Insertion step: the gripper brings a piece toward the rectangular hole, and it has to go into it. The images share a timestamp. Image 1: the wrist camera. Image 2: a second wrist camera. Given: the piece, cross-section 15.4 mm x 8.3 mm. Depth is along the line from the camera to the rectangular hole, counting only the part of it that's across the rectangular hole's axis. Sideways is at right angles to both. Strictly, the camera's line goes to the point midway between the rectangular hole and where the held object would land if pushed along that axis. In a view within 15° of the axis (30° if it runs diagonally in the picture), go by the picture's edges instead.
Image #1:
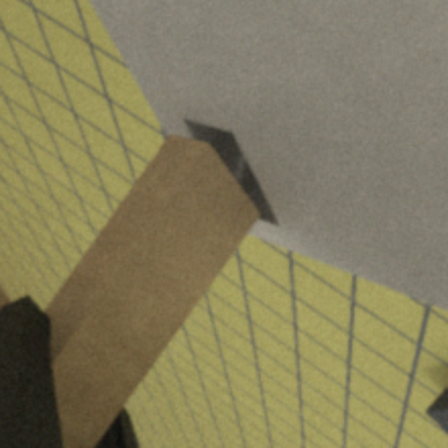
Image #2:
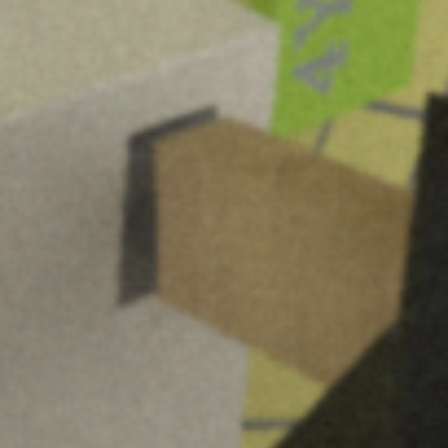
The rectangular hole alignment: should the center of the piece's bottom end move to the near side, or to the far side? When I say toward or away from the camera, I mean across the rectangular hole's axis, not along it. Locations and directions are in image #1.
Near side
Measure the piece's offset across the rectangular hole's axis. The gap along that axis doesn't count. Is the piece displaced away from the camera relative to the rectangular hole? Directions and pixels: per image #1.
Yes
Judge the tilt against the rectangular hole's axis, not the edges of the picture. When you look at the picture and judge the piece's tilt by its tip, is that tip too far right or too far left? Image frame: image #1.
The tip is too far left.
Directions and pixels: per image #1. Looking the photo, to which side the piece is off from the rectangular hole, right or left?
Left
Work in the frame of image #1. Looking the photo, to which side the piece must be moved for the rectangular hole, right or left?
Right
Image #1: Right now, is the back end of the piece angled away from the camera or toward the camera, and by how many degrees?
Away from the camera, 3 degrees
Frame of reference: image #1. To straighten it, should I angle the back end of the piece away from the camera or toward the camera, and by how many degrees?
Toward the camera, 3 degrees
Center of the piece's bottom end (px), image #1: (216, 175)
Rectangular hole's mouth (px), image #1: (232, 173)
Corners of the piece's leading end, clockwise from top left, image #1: (169, 133), (209, 143), (261, 214), (222, 202)
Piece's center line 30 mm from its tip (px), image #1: (92, 348)
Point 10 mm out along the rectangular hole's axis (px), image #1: (185, 226)
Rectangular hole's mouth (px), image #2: (167, 205)
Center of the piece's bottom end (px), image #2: (193, 208)
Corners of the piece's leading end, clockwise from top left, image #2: (156, 140), (228, 116), (228, 271), (158, 300)
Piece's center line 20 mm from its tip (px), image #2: (351, 280)
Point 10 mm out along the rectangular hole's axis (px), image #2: (245, 251)
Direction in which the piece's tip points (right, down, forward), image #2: [-0.75, -0.21, 0.63]
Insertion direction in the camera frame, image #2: [-0.76, -0.32, 0.56]
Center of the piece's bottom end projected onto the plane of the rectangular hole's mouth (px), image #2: (184, 202)
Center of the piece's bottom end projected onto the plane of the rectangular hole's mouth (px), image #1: (222, 168)
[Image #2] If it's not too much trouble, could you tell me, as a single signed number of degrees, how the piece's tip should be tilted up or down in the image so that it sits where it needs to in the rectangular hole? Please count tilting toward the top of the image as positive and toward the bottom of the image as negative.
+4°
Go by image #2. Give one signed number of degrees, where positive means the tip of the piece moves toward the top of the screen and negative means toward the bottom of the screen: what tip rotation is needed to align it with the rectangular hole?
4
